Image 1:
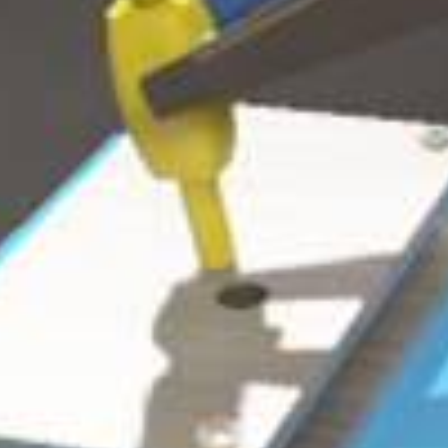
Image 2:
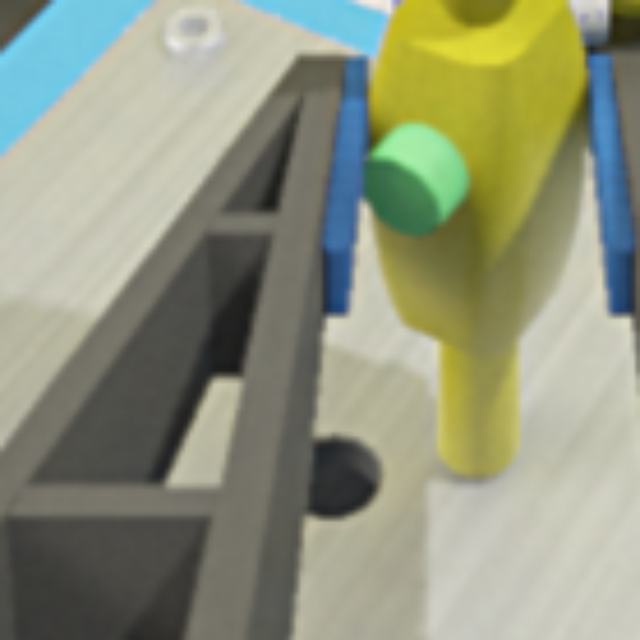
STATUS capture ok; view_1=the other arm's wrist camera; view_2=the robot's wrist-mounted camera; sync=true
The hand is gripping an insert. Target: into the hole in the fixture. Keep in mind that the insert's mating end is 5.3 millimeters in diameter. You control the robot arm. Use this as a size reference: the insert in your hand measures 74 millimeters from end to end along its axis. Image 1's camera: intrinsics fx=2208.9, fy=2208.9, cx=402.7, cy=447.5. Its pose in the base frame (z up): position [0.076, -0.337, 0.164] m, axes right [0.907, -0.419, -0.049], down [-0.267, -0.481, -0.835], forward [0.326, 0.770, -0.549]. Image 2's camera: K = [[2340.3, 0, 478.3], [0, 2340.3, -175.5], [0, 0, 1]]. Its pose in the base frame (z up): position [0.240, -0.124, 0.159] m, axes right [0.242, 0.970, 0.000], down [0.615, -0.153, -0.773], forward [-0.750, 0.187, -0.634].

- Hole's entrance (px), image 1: [242, 295]
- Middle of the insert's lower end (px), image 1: [218, 258]
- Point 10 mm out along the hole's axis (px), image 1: [235, 222]
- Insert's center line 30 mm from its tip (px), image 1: [161, 41]
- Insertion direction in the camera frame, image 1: [0.05, 0.83, 0.55]
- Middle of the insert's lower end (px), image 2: [478, 447]
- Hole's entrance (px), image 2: [332, 476]
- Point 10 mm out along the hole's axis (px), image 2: [326, 378]
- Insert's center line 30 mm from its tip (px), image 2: [478, 77]
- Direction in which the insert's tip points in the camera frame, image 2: [0.00, 0.85, 0.53]
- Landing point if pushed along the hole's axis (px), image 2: [478, 451]
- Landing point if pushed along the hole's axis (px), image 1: [218, 262]
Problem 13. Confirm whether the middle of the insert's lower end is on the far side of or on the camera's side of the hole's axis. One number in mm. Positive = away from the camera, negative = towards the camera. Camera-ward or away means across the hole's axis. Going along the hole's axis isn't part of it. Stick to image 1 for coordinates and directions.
9
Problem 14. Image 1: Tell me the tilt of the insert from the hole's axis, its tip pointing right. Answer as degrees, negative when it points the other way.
7
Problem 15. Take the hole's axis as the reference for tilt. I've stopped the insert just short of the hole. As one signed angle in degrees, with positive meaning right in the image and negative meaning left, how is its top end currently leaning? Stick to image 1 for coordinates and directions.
-7°
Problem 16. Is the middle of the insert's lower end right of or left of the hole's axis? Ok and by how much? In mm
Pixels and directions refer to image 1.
Left, 3 mm
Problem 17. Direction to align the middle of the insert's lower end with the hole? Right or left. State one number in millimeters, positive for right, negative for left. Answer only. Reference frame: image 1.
3
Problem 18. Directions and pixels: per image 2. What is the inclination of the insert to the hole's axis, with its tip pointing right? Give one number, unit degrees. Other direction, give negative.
0
